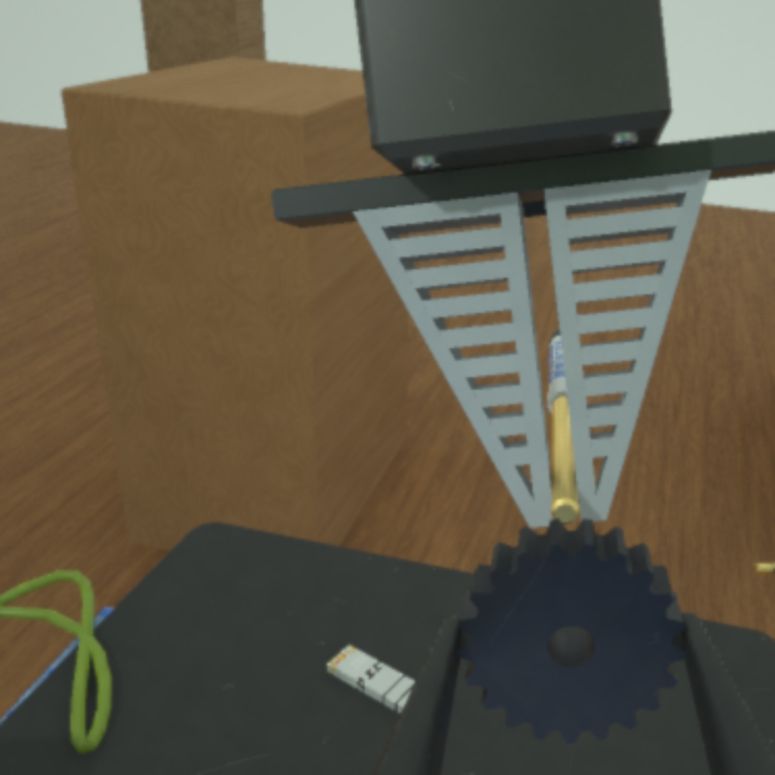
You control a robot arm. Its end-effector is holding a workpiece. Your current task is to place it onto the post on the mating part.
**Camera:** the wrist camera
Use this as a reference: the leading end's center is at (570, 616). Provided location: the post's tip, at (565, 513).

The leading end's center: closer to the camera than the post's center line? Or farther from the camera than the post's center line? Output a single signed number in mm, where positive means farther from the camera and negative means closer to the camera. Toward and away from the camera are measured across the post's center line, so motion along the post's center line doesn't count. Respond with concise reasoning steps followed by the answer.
Leading end at (570, 616), post at (565, 513)
Gap along the axis ≈ 31.6 mm
Pushed straight on, it lands at (568, 519)
Its miss has a component of 6.3 px farther from the camera
Scale that way ≈ 5.03 px/mm
Offset = 6.3 / 5.03 = 1.3 mm
Final answer: 1.3
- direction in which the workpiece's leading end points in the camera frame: [0.02, -0.26, 0.97]
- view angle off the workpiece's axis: 32°
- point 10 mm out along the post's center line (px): (565, 539)
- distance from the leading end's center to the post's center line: 1.3 mm
